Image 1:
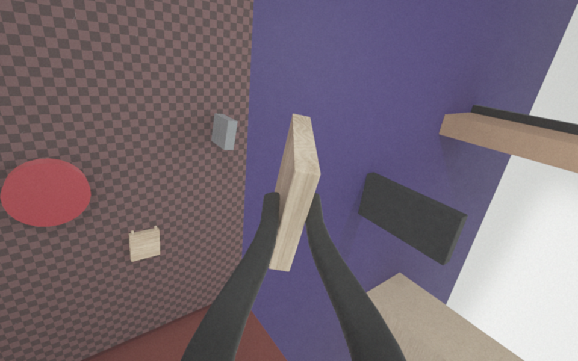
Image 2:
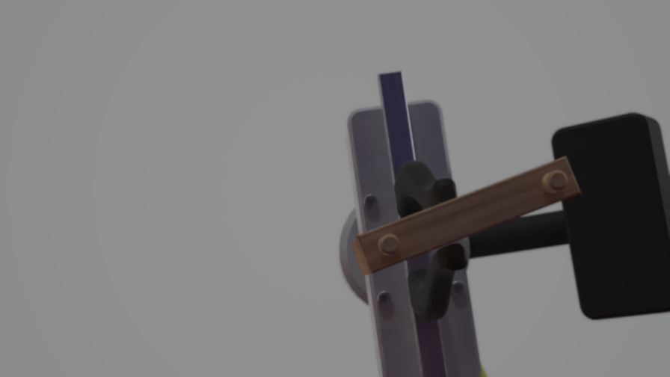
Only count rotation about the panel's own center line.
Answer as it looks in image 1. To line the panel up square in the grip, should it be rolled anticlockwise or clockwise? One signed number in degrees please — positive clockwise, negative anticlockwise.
-13

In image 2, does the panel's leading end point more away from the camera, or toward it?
Toward
